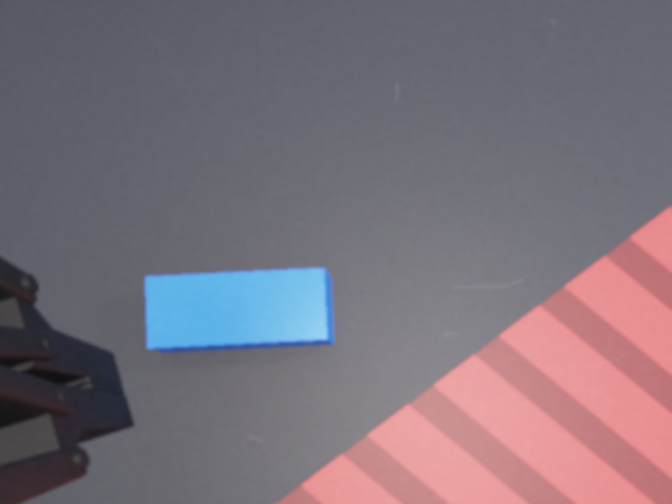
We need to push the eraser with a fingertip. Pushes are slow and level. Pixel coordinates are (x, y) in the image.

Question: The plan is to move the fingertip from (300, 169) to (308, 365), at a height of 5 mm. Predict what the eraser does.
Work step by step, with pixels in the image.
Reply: In the image, it goes mostly down.
The center of mass is at (242, 311).
The push's line passes right of the center of mass.
Pushing down, right of the center of mass, turns it clockwise.
Answer: It slides, and turns clockwise by about 60° (seen from above).
